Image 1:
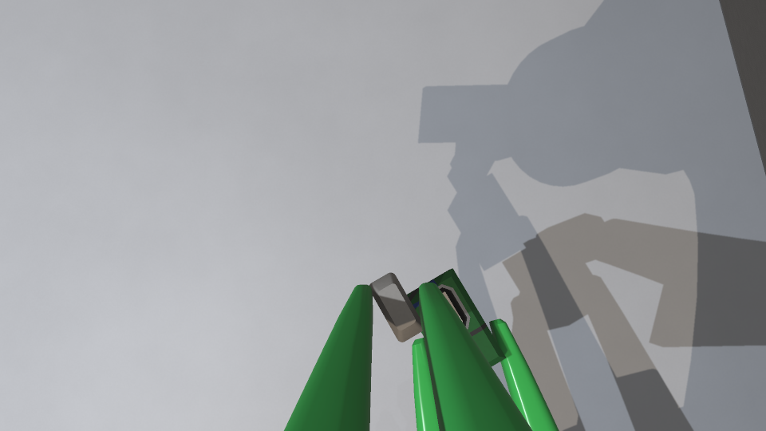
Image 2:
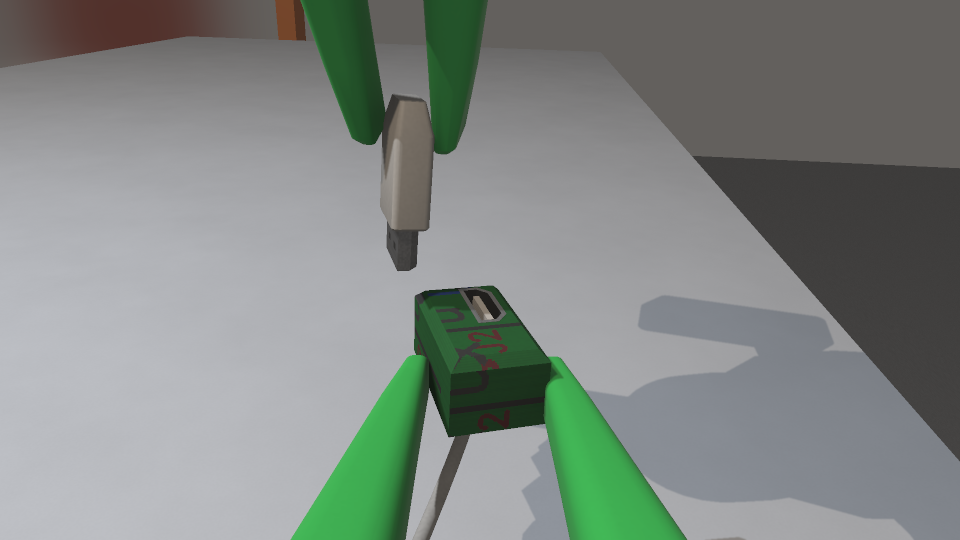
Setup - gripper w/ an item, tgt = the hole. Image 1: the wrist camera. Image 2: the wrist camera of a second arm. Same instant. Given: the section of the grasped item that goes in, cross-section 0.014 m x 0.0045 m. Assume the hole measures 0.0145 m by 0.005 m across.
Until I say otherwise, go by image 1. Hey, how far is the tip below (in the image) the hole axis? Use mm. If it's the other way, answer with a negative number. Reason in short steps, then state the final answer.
Tip at (394, 307), hole at (452, 307)
Gap along the axis ≈ 7.5 mm
Pushed straight in, it lands at (395, 306)
Its miss has a component of 0.9 px toward the top of the picture
Scale that way ≈ 3.14 px/mm
Offset = 0.9 / 3.14 = 0.3 mm
=> -0.3
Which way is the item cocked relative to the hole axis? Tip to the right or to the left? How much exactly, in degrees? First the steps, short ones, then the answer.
Tip at (394, 307)
30 mm back along its center line: (396, 306)
If it were straight, that would be at (393, 311)
The difference has a component of 3.0 px to the right
At about 3.93 px/mm, that's 3.0 / 3.93 = 0.8 mm
Its rear end leans asin(0.8 / 30) = 2° that way, so its tip points to the left
=> 2° left
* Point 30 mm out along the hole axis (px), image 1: (463, 311)
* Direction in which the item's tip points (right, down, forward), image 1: [0.01, 0.17, 0.98]
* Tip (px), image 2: (401, 259)
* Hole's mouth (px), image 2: (483, 303)
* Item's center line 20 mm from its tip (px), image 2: (405, 167)
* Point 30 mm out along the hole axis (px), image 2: (491, 166)
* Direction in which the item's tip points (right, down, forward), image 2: [-0.08, 0.93, 0.37]
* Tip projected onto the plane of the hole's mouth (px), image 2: (401, 290)
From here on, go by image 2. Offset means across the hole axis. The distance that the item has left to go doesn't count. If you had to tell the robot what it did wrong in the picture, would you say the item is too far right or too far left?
I'd say it's too far left.
